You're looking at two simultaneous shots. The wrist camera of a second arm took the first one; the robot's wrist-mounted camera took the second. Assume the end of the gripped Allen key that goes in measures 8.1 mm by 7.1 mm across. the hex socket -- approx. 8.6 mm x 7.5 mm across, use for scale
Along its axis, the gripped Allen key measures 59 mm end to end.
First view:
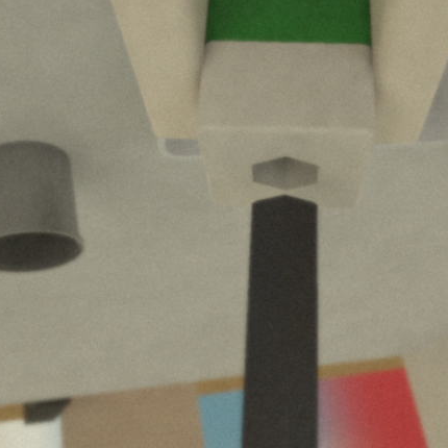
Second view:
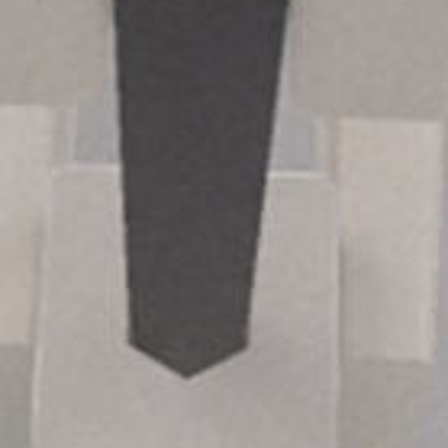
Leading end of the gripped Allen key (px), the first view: [284, 207]
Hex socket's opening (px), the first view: [285, 174]
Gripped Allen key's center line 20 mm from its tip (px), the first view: [280, 397]
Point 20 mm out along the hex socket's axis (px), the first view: [281, 354]
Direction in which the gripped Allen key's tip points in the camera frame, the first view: [0.02, -0.90, 0.43]
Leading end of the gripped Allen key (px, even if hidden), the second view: [189, 290]
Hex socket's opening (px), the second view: [188, 312]
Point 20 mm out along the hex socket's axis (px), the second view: [193, 187]
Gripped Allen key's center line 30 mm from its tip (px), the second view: [198, 68]
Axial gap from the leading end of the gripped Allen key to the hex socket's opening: 4.1 mm
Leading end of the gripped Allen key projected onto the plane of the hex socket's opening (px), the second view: [188, 312]
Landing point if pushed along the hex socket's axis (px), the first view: [285, 174]

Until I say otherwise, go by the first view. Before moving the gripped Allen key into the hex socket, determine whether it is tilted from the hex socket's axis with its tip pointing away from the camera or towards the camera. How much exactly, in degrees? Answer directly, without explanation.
0.0 deg
